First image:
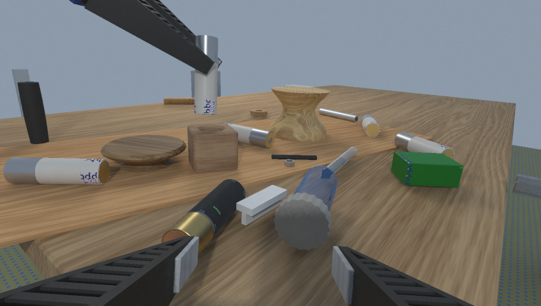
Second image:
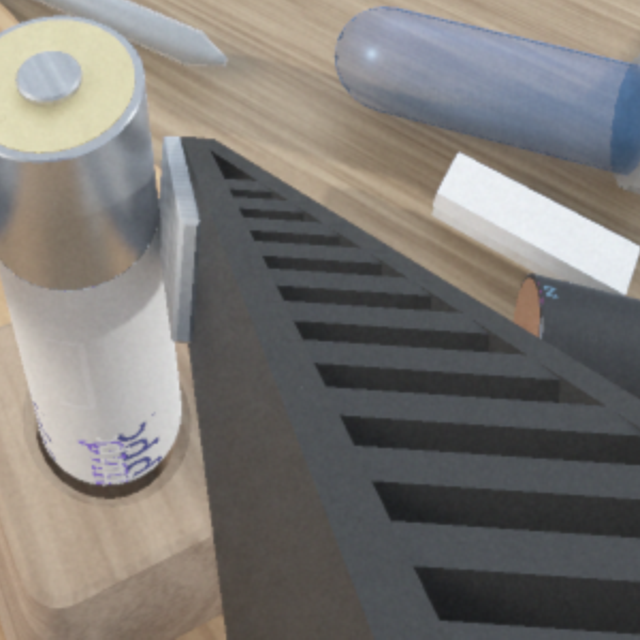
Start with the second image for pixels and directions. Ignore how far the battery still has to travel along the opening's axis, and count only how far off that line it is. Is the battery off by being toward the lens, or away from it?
Toward the lens, 6 mm.
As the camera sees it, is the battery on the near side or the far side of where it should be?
the near side
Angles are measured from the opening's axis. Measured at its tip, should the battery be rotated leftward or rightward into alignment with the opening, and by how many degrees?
Leftward, 9°
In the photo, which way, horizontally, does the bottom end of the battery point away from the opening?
Right
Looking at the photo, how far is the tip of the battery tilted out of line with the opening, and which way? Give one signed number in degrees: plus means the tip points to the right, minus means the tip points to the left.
9°
